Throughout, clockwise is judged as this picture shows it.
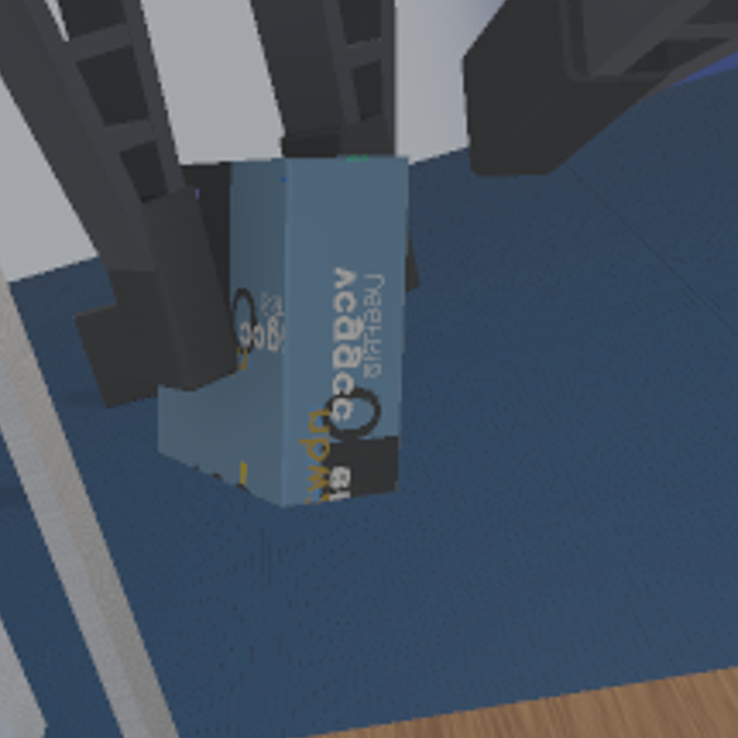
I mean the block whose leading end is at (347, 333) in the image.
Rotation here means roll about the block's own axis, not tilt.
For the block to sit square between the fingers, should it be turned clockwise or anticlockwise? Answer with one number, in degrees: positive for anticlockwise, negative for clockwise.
16.3
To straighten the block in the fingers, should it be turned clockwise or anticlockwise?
anticlockwise
